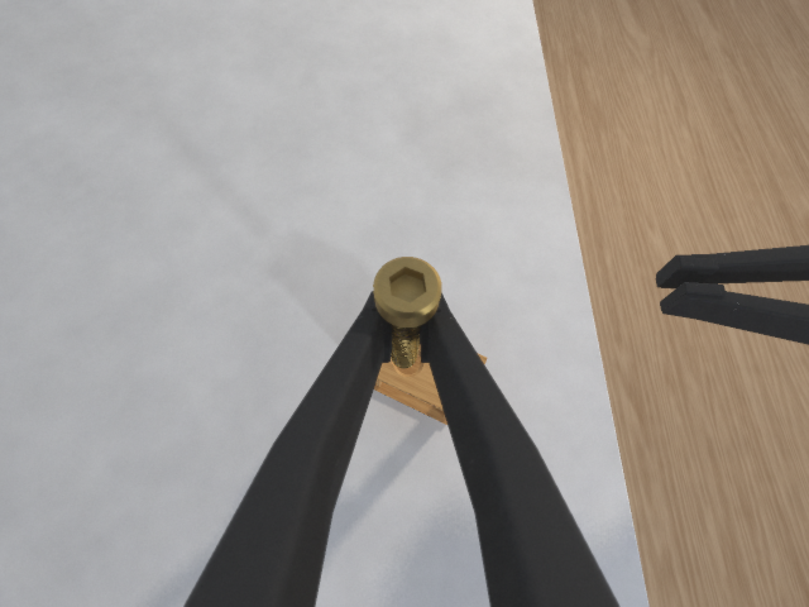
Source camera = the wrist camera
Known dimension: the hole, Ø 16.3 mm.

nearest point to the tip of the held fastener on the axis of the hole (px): [409, 356]
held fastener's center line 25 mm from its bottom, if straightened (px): [406, 346]
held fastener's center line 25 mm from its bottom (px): [404, 344]
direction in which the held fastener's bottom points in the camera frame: [-0.01, 0.40, 0.92]
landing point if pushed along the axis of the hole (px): [402, 361]

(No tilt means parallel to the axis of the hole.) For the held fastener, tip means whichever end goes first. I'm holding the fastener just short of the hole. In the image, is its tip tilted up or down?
Down

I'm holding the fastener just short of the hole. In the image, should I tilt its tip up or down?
Up
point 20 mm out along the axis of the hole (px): [410, 354]

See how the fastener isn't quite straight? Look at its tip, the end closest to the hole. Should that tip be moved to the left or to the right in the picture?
Left

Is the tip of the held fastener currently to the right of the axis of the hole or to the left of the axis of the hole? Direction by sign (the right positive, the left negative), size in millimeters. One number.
-3.5

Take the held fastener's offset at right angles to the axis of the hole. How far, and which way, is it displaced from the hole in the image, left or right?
3.5 mm left
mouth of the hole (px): [408, 361]
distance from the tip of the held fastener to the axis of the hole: 3.5 mm
